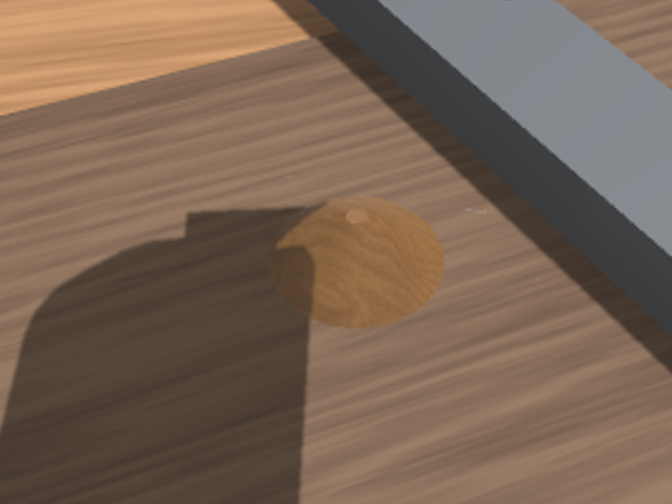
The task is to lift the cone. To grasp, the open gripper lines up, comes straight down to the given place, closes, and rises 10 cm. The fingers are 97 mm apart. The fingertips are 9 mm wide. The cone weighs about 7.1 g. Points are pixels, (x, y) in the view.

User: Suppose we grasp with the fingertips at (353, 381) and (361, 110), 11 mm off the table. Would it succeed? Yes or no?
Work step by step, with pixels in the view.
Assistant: Way in: clear.
The fingers overlap it by 6 mm from their tips.
They meet a corner or a slope.
That's too steep for friction to hold.
Answer: No
